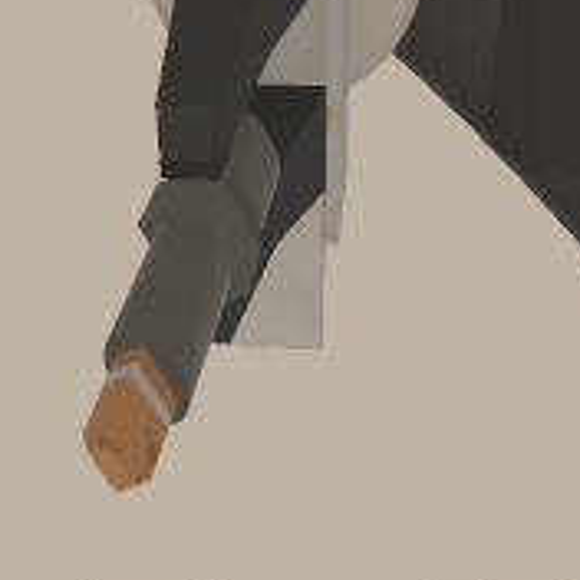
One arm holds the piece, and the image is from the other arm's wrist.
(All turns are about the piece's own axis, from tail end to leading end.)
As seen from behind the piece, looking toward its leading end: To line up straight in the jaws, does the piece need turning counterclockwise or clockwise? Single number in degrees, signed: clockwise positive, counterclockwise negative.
-27

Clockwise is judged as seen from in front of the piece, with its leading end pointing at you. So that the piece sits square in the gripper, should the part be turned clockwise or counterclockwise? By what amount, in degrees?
Clockwise, 27°

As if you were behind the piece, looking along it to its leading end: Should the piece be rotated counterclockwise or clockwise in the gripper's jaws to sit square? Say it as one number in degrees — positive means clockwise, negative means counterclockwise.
-27
